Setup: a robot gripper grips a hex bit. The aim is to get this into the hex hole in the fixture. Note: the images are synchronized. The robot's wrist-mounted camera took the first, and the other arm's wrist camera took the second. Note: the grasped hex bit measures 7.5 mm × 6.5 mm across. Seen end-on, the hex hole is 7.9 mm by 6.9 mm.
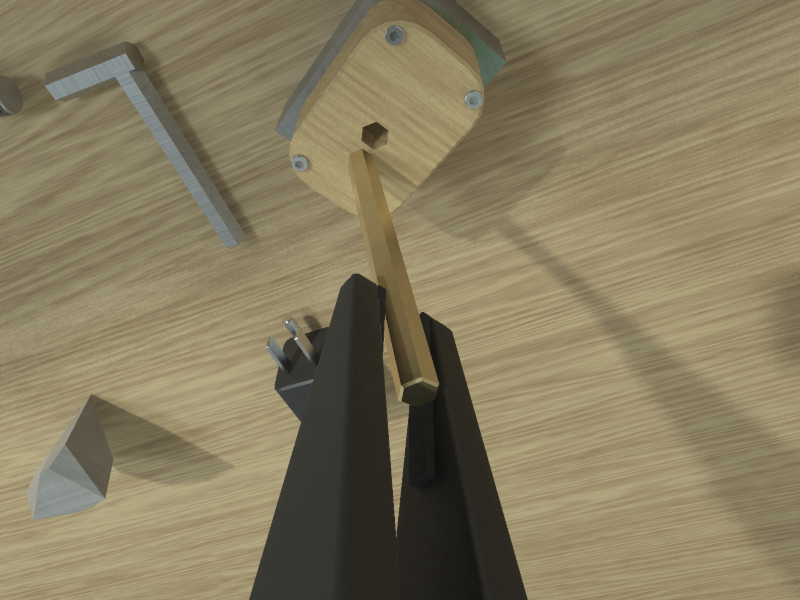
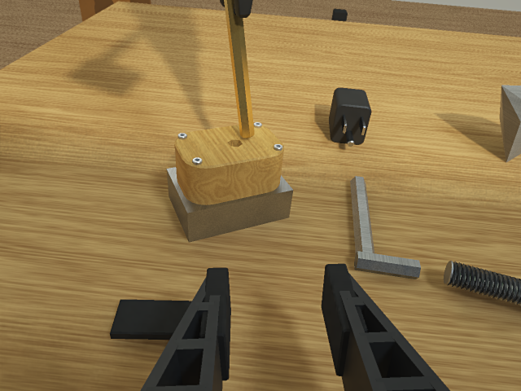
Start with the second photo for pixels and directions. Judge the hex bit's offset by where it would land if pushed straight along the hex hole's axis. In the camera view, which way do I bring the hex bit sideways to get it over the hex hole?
To the left
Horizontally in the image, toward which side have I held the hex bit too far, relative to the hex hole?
The right.
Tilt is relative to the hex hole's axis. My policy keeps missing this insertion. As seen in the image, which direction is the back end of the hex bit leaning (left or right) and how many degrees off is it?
Left, 9 degrees
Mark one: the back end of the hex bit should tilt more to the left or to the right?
right
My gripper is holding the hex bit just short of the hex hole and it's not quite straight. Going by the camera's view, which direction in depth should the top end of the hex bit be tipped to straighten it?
Toward the camera
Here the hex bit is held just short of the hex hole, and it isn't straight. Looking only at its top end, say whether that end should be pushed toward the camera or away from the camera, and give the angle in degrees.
Toward the camera, 5°
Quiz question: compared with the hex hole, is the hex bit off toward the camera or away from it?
Away from it
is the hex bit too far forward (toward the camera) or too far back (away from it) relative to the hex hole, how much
too far back, 3 mm
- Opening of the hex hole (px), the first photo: (374,135)
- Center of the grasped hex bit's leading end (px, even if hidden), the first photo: (360,160)
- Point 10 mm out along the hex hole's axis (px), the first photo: (373,153)
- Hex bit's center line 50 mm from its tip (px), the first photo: (388,274)
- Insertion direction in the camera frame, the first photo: [0.01, -0.64, 0.76]
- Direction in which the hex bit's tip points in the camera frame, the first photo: [-0.17, -0.64, 0.75]
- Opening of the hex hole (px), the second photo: (235,143)
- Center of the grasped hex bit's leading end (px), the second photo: (247,135)
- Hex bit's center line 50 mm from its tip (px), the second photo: (236,32)
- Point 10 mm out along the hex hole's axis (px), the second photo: (235,125)
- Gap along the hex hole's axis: 3 mm
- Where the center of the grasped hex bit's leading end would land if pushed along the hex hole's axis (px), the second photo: (247,140)
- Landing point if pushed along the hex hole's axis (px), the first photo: (361,155)
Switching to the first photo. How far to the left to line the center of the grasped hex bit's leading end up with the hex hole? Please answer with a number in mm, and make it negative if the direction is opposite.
-3
